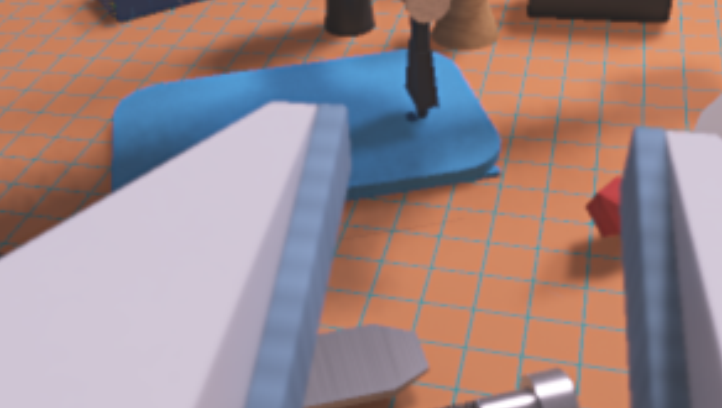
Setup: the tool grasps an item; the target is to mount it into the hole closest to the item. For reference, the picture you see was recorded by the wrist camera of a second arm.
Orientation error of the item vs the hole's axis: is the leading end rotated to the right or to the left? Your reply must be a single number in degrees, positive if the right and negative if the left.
1
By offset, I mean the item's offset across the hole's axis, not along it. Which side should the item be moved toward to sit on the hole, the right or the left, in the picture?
left
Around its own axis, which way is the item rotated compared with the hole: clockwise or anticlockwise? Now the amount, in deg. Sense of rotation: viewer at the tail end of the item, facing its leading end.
Hard to tell from this view: somewhere between 49° clockwise and 9° anticlockwise. I'd look again from closer, or from another side.
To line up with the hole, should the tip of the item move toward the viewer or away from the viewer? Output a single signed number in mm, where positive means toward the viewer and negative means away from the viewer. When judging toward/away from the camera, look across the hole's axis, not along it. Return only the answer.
-0.9
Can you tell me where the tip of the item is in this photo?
[422, 115]
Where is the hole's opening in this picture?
[411, 116]
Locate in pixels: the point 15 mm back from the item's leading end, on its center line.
[420, 67]
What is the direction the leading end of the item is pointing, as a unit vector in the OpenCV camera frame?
[0.06, 0.88, 0.47]
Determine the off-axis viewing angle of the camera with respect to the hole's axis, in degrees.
58
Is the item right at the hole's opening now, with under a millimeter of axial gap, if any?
Yes
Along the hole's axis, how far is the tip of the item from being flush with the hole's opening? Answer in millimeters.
0.8 mm
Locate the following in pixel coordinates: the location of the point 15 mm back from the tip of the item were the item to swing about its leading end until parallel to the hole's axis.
[421, 69]
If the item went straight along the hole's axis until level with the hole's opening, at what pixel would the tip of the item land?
[422, 118]
